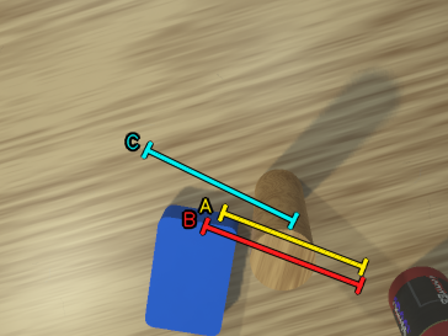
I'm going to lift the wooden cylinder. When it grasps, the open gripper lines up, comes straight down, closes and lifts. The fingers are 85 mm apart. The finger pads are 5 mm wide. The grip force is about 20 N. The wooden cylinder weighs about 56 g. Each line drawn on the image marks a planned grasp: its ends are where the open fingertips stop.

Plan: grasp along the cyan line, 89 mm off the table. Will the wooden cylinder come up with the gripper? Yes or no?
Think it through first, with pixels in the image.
Open fingertips: (147, 150) and (293, 220)
Way in: a finger hits the wooden cylinder at (297, 232).
Answer: No
